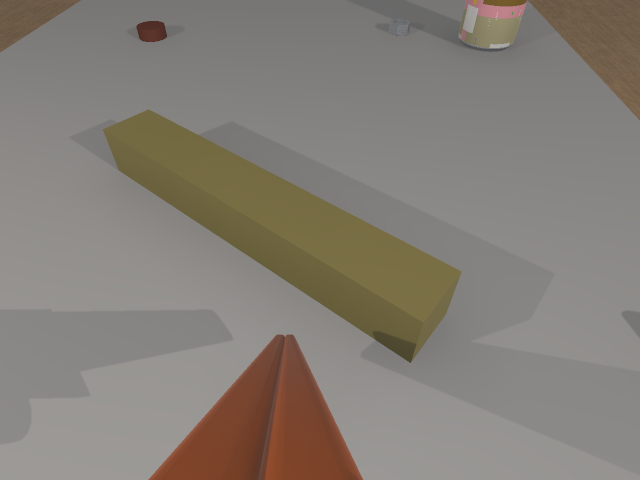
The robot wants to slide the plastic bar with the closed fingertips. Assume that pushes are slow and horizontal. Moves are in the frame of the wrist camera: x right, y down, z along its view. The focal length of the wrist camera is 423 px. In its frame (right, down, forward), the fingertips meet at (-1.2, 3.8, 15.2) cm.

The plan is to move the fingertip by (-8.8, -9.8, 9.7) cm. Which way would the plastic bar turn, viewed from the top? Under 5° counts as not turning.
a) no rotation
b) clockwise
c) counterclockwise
b

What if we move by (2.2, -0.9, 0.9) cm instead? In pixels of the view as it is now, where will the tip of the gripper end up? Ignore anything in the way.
(345, 315)

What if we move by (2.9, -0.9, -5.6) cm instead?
(392, 370)

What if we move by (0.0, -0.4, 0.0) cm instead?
(285, 336)

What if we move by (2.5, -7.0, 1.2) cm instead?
(351, 158)
